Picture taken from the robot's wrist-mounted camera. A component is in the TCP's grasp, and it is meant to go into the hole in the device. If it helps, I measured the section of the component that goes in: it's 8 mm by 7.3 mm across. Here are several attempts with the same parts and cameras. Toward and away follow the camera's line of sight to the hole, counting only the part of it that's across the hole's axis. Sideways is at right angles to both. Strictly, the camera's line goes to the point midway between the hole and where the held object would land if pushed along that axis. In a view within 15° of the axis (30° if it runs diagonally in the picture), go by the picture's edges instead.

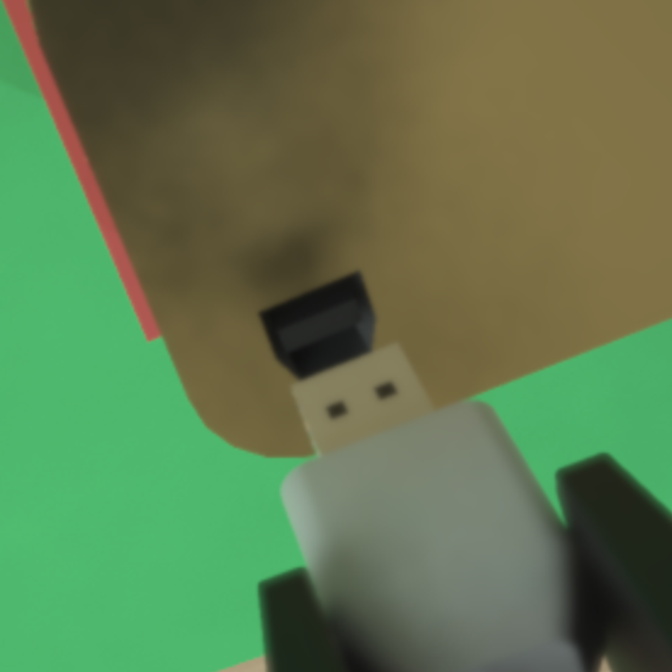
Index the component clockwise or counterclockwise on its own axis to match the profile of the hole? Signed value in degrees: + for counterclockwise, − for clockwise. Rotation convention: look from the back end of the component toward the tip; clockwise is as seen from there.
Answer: 0
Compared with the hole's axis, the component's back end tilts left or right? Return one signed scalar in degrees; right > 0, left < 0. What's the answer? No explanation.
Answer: 0
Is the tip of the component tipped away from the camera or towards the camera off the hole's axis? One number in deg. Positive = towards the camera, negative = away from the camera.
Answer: 0

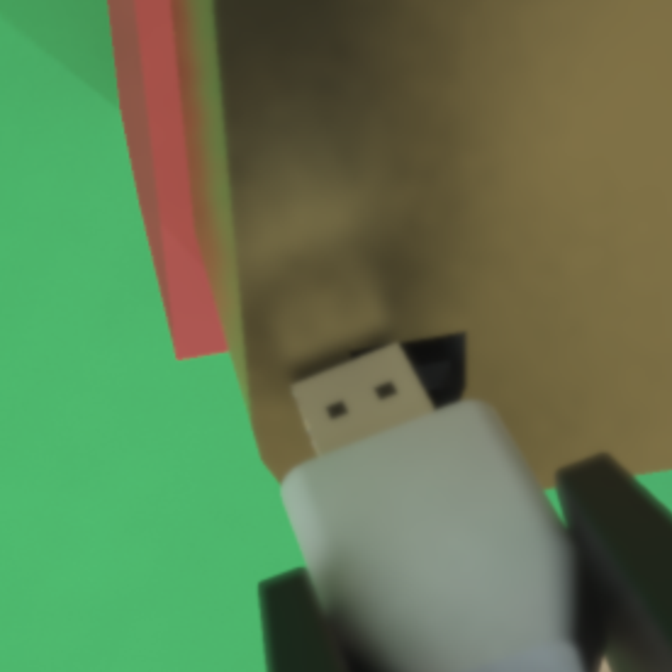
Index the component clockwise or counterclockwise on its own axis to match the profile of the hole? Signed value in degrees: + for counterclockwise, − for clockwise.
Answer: -14
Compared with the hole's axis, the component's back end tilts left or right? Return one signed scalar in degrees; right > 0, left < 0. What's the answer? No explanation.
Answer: +2

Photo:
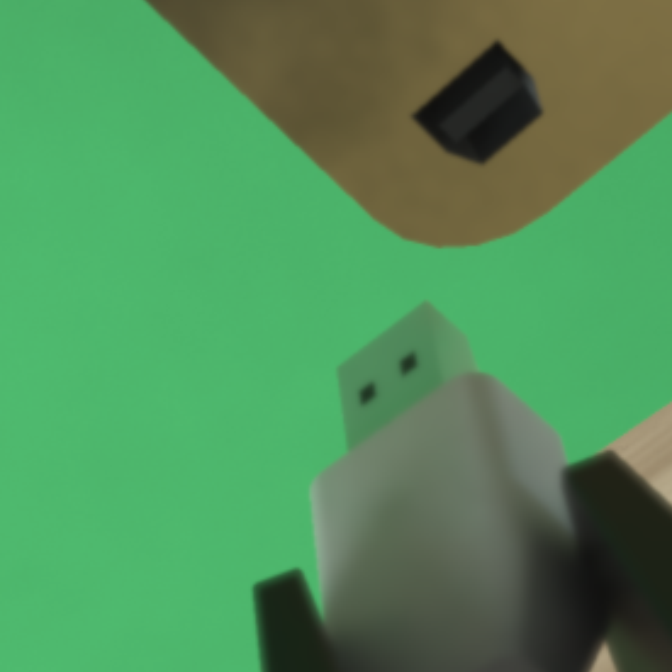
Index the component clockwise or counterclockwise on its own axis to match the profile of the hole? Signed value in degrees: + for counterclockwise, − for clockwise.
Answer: -1
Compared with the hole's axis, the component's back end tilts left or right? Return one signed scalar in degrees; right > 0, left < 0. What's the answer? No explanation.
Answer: -6
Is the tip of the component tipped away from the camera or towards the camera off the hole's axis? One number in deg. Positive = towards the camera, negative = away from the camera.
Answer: +2
